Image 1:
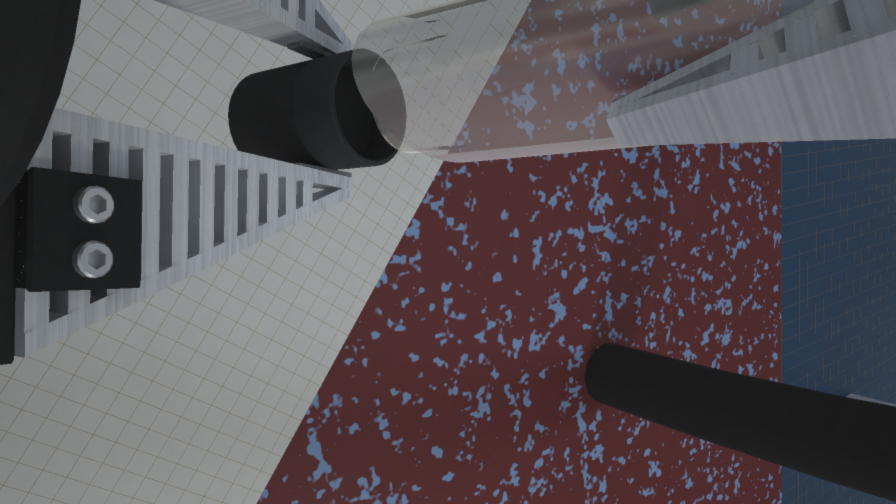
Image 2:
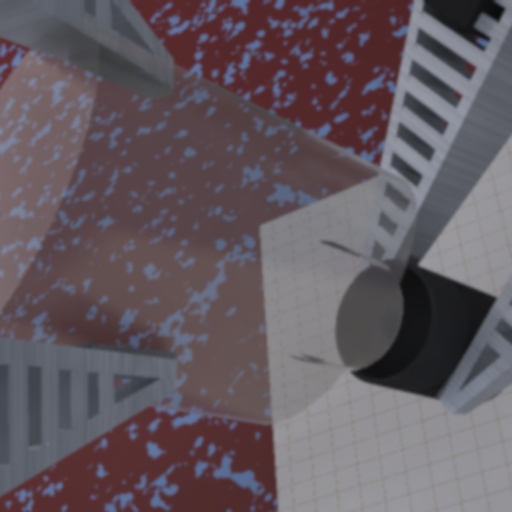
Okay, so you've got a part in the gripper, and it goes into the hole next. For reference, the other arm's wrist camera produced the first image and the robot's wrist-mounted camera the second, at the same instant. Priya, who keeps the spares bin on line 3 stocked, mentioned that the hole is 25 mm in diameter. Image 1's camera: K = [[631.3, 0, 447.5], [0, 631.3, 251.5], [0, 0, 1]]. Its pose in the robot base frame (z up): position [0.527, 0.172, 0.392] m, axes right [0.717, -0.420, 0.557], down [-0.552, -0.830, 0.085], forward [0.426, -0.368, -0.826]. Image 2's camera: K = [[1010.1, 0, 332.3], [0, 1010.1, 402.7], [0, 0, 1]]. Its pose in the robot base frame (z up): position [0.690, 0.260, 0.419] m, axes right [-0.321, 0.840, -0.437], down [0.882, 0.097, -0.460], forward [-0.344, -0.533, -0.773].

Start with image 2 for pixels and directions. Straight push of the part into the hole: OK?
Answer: Yes. It's lined up and straight, so slide it straight in.
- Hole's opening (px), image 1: [372, 107]
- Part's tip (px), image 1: [402, 101]
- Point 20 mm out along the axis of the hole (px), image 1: [441, 96]
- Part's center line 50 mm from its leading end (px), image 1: [615, 66]
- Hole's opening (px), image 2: [383, 321]
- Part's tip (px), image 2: [358, 314]
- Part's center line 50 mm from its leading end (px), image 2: [175, 257]
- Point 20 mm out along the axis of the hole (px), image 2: [323, 302]
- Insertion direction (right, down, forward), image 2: [0.64, 0.13, 0.76]
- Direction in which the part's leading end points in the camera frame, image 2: [0.64, 0.13, 0.76]
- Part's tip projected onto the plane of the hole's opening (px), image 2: [384, 322]
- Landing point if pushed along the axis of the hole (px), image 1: [372, 106]
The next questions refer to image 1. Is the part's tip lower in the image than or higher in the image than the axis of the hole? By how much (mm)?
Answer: Higher, 0.4 mm
